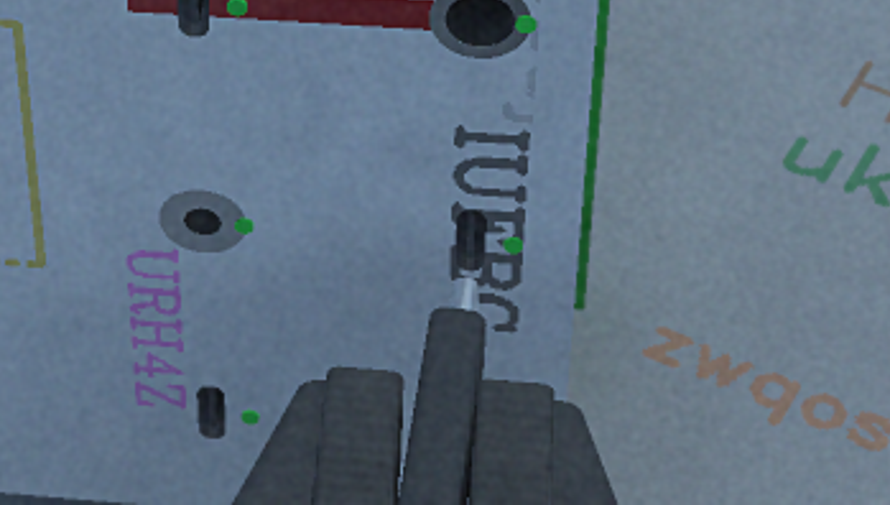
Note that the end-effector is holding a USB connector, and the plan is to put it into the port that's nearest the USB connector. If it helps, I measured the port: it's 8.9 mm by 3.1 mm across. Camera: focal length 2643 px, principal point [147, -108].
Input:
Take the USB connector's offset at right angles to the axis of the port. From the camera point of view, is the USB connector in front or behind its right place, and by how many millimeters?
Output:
In front, 4.7 mm

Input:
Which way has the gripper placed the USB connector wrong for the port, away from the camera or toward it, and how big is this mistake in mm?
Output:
Toward the camera, 4.7 mm.

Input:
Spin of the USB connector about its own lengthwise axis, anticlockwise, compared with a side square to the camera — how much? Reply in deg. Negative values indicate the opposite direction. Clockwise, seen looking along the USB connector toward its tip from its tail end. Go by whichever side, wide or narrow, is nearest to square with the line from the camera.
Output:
4

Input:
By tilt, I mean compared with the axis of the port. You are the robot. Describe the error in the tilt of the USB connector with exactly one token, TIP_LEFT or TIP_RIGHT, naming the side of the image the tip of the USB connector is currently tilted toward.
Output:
TIP_RIGHT

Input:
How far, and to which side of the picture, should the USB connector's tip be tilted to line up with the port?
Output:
4° to the left

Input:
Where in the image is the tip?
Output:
[465, 305]

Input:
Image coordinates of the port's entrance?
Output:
[470, 240]

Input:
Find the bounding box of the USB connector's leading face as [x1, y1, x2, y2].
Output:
[451, 275, 479, 334]

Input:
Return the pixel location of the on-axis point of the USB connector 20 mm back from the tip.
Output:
[439, 464]

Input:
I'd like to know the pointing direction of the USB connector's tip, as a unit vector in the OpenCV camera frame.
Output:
[0.21, -0.61, 0.76]

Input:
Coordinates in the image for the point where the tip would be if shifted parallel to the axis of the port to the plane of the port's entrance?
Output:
[471, 208]

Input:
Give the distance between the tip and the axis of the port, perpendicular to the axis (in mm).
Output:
4.7 mm
